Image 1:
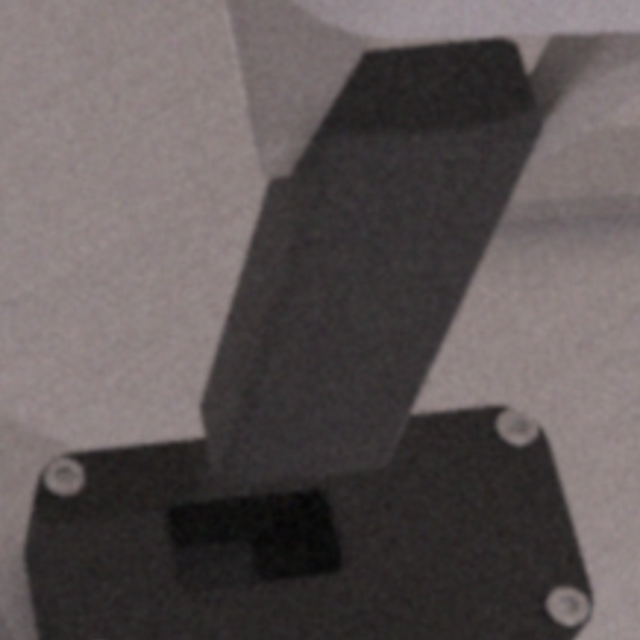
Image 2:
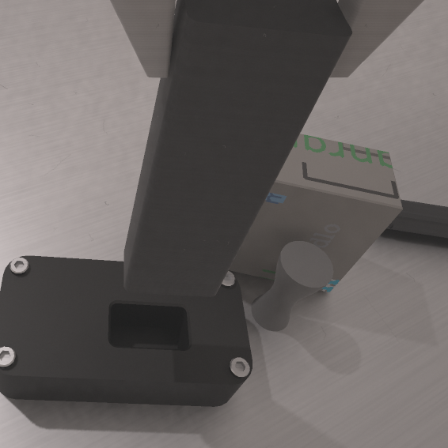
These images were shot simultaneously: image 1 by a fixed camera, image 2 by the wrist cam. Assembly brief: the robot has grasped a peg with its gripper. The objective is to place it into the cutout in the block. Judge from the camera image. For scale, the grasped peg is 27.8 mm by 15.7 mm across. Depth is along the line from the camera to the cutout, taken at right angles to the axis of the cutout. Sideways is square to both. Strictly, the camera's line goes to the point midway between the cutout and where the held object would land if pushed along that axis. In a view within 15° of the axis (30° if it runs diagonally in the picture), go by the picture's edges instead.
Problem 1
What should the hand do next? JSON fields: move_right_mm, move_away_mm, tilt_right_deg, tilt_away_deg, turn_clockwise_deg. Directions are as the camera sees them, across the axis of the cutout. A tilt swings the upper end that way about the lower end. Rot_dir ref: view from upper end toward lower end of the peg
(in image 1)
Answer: {"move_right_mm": 0.1, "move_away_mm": 0.1, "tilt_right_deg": 0, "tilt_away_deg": 0, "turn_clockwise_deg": 0}
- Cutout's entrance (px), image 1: (254, 536)
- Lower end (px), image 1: (293, 432)
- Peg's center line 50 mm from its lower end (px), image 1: (357, 265)
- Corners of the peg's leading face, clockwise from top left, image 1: (196, 397), (369, 379), (391, 467), (216, 487)
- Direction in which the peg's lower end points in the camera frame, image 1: [-0.02, 0.45, 0.89]
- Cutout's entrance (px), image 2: (149, 324)
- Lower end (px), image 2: (169, 270)
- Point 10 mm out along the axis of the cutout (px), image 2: (154, 312)
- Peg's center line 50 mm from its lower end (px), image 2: (208, 160)
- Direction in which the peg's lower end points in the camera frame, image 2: [-0.11, 0.66, 0.74]
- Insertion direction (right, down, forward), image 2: [-0.12, 0.66, 0.74]
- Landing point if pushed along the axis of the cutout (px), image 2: (150, 324)
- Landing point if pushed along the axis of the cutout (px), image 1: (254, 536)
